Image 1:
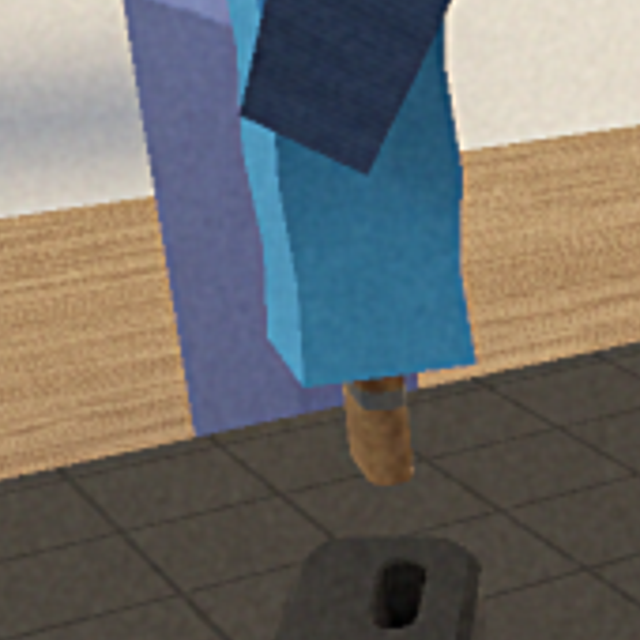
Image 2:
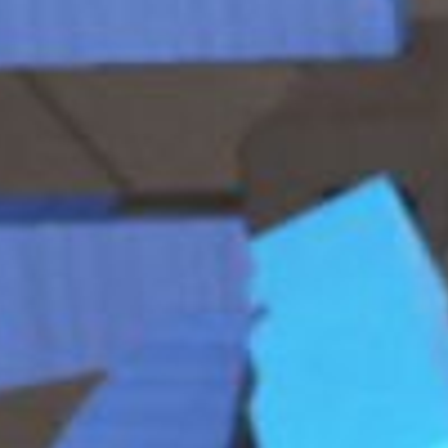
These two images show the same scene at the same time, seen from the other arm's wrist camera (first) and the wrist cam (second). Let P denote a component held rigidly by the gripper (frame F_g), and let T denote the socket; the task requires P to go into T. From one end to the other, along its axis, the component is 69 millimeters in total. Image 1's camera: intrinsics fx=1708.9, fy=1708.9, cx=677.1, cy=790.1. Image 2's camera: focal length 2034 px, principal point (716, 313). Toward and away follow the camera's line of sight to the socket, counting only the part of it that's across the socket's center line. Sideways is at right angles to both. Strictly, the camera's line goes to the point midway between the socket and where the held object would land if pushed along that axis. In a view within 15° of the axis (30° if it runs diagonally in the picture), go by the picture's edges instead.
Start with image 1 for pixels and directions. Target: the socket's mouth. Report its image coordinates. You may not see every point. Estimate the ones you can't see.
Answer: (399, 591)
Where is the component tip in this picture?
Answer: (381, 465)
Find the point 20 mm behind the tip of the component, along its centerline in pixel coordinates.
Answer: (353, 193)
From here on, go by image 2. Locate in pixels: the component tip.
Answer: (345, 243)
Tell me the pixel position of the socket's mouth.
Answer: (365, 207)
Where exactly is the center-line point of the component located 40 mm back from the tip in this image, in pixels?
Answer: (372, 395)
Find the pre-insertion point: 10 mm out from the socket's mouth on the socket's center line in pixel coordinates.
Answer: (349, 237)
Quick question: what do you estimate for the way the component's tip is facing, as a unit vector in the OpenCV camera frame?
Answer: [-0.22, -0.30, 0.93]
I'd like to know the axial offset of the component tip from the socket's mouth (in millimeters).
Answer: 12 mm
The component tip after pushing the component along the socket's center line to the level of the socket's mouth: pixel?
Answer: (365, 207)
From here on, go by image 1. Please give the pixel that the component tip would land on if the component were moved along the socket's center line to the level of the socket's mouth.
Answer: (399, 591)
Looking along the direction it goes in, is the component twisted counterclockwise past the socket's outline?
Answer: Yes.
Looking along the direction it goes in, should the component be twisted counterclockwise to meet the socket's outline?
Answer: No.
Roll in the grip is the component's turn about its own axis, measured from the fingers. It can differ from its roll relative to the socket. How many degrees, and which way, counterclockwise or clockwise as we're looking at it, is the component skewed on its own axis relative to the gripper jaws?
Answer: 23 degrees counterclockwise
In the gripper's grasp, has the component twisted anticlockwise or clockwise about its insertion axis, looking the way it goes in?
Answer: Anticlockwise
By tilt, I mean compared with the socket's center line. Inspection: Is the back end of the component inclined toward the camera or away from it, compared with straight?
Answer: The back end is inclined 12° away from the camera.
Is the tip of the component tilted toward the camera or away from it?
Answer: toward
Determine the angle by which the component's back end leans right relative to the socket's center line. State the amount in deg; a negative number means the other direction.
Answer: 2
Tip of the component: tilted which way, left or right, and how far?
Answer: 2° to the left
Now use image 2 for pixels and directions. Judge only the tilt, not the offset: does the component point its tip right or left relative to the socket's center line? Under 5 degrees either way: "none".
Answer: Left
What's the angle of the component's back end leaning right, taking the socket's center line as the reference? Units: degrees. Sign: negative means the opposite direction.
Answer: 10
